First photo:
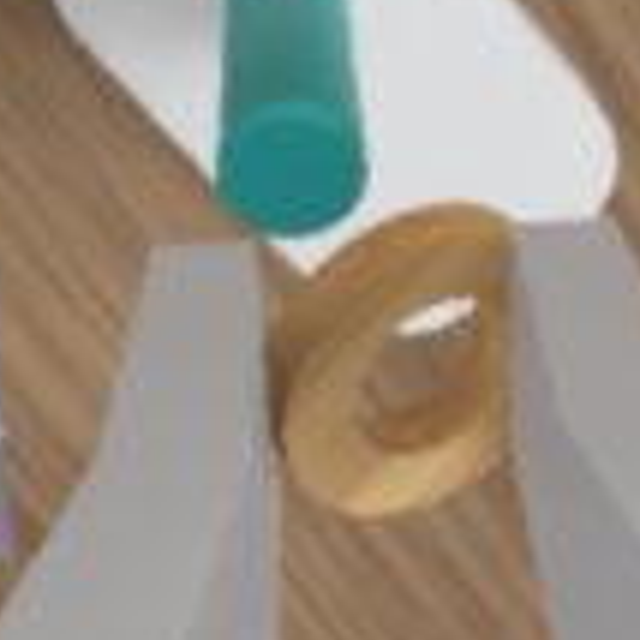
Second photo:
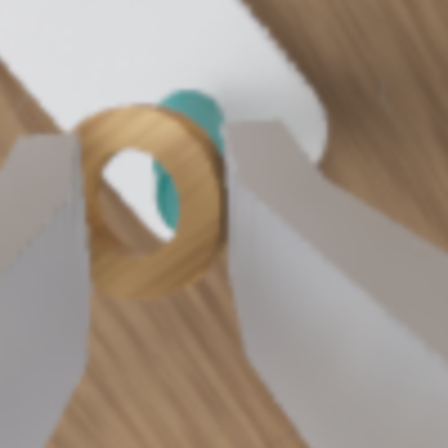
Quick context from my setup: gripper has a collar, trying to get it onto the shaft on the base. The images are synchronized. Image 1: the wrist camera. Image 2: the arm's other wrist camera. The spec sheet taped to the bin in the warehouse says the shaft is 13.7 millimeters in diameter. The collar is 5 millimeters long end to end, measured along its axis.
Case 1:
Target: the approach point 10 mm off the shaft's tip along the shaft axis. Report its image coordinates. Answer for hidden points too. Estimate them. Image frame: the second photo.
(203, 222)
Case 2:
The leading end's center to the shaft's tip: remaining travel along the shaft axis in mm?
18.0 mm
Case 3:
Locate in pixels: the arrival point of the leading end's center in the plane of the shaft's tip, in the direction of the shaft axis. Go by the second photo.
(144, 163)
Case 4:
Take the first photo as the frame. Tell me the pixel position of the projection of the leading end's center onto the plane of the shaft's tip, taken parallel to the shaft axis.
(387, 236)
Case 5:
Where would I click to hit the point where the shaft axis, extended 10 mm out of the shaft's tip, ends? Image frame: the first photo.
(294, 228)
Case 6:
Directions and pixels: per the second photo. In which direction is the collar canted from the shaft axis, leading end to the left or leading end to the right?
Right
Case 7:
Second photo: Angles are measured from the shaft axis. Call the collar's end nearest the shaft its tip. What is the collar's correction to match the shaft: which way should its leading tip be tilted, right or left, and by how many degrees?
Left, 25 degrees
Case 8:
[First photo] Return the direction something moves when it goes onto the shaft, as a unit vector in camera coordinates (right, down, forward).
[-0.01, -0.39, 0.92]
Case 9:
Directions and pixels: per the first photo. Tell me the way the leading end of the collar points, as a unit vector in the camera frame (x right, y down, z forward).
[-0.46, -0.48, 0.75]
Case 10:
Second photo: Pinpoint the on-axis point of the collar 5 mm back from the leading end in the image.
(130, 204)
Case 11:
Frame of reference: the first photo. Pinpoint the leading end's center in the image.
(401, 340)
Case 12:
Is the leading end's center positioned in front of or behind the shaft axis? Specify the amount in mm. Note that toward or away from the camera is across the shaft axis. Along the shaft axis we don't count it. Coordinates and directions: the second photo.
In front, 6.9 mm
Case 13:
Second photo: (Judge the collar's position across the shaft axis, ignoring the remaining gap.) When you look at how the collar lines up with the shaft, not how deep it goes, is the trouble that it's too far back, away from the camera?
No
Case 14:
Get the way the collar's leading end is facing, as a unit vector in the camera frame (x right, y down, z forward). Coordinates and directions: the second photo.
[0.41, -0.18, 0.89]
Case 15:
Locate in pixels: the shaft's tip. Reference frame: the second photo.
(200, 201)
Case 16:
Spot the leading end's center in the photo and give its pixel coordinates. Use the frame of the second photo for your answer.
(146, 199)
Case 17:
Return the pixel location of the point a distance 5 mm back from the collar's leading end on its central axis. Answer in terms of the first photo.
(433, 377)
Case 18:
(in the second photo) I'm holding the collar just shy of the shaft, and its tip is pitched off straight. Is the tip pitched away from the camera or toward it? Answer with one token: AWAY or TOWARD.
AWAY
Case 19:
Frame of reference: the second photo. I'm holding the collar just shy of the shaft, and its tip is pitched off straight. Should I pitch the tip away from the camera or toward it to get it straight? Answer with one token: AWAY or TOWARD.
TOWARD
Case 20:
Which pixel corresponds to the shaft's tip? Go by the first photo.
(292, 176)
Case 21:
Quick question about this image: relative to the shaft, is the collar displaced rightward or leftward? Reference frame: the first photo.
It's displaced rightward.
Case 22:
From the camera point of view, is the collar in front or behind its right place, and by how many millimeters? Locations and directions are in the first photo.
Behind, 6.8 mm
